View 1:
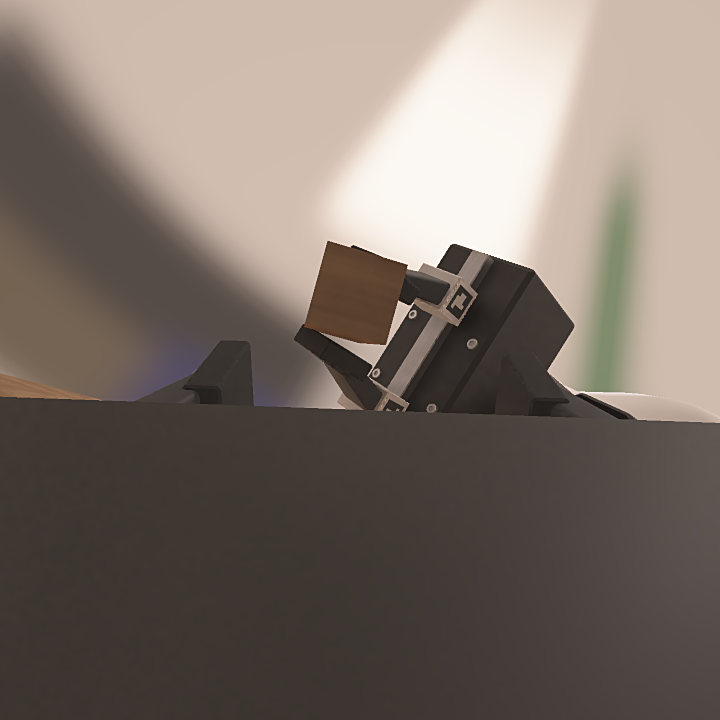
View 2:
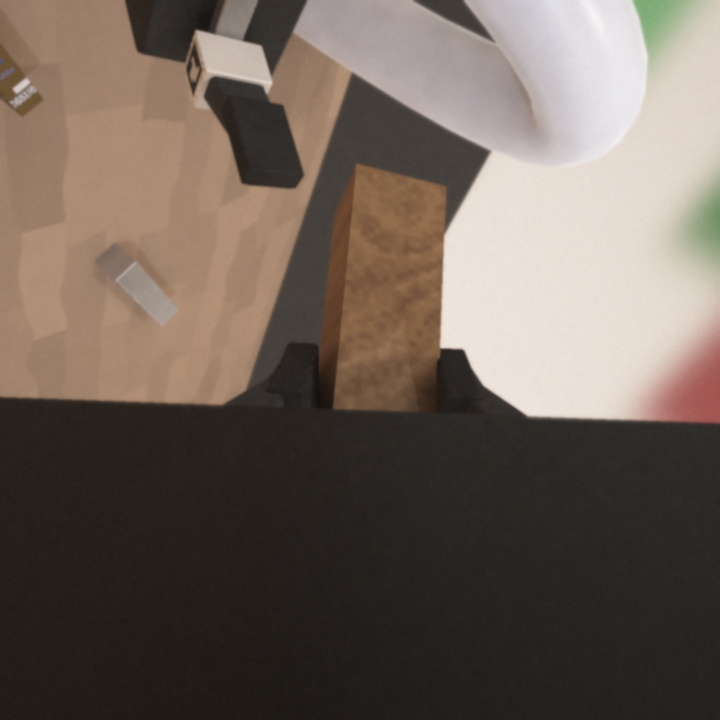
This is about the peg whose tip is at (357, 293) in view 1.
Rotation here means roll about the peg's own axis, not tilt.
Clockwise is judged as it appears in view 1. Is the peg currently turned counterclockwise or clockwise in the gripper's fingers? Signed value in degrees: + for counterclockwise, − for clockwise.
16
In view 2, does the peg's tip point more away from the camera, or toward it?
away
